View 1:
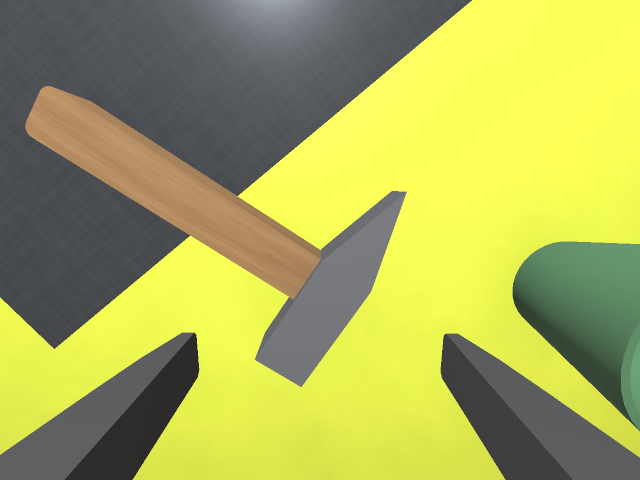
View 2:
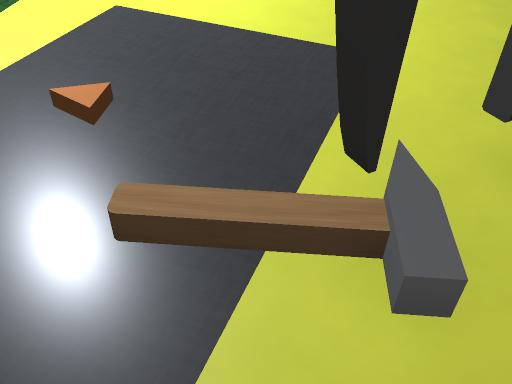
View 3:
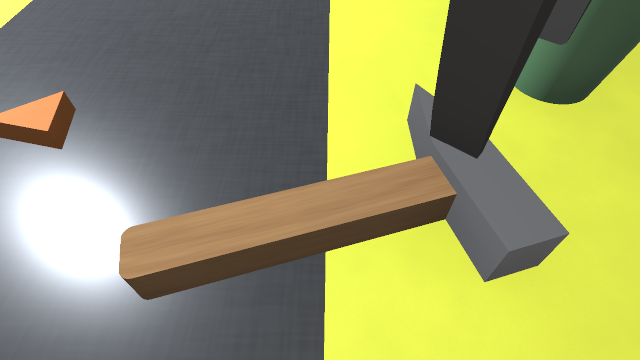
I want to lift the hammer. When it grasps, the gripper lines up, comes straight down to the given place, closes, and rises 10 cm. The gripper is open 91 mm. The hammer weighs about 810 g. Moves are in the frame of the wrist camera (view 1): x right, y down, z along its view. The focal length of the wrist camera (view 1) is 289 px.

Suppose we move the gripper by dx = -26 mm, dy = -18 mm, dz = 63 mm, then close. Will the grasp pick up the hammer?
No.

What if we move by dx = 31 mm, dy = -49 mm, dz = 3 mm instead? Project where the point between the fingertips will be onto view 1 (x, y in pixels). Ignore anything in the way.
[401, 221]

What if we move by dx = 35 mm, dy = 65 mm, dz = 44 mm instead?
[385, 444]
